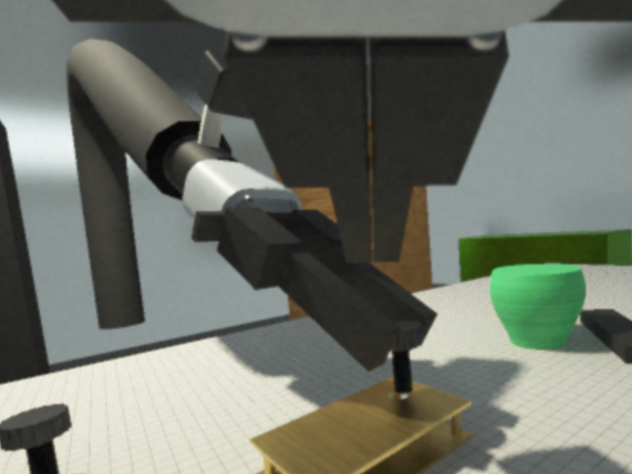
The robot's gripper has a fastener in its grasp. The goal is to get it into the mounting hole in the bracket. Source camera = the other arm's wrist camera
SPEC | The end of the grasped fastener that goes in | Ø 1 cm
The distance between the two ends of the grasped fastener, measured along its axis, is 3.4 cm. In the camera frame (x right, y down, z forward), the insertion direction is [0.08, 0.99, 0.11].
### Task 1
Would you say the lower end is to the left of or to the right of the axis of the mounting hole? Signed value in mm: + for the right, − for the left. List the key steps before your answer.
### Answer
Lower end at (403, 390), mounting hole at (399, 394)
Gap along the axis ≈ 3.0 mm
Pushed straight in, it lands at (404, 396)
Its miss has a component of 4.6 px to the right
Scale that way ≈ 1.93 px/mm
Offset = 4.6 / 1.93 = 2.4 mm
Answer: 2.4

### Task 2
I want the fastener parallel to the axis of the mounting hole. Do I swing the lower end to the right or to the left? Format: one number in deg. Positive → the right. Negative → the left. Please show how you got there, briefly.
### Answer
Lower end at (403, 390)
30 mm back along its center line: (398, 333)
If it were straight, that would be at (399, 333)
The difference has a component of 0.5 px to the left
At about 1.98 px/mm, that's 0.5 / 1.98 = 0.3 mm
Its top leans asin(0.3 / 30) = 1° that way, so its lower end points to the right
Answer: -1

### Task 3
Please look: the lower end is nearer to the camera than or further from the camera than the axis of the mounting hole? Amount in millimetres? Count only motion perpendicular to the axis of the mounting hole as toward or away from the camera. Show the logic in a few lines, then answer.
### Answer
Lower end at (403, 390), mounting hole at (399, 394)
Gap along the axis ≈ 3.0 mm
Pushed straight in, it lands at (404, 396)
Its miss has a component of 2.2 px nearer to the camera
Scale that way ≈ 0.86 px/mm
Offset = 2.2 / 0.86 = 2.6 mm
Answer: 2.6 mm nearer

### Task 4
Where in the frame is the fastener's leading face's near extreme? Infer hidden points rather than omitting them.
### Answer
(404, 394)

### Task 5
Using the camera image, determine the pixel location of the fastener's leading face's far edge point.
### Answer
(403, 386)

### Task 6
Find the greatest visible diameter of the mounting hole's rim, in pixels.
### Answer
21

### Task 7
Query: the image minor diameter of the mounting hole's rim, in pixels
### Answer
9

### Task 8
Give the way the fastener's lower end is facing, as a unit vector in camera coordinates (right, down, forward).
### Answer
[0.08, 0.99, 0.07]

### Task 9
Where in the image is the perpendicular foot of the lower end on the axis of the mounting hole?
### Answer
(398, 388)
